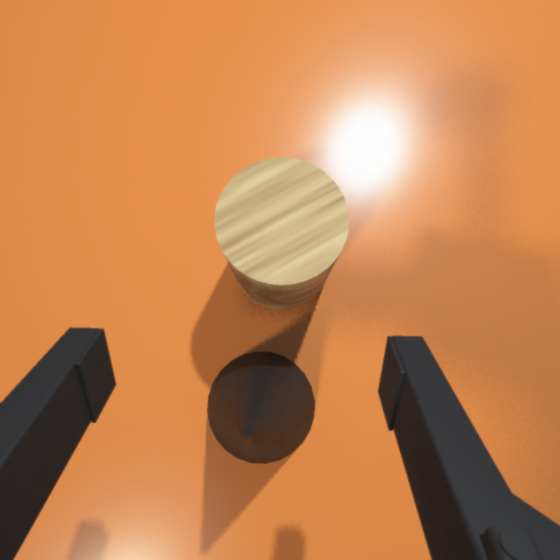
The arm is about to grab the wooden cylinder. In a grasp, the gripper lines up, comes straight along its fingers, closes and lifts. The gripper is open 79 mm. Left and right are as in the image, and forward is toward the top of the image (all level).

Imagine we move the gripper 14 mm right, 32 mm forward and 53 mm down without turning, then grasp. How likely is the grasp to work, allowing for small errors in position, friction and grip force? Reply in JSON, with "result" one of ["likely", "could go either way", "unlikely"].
{"result": "could go either way"}
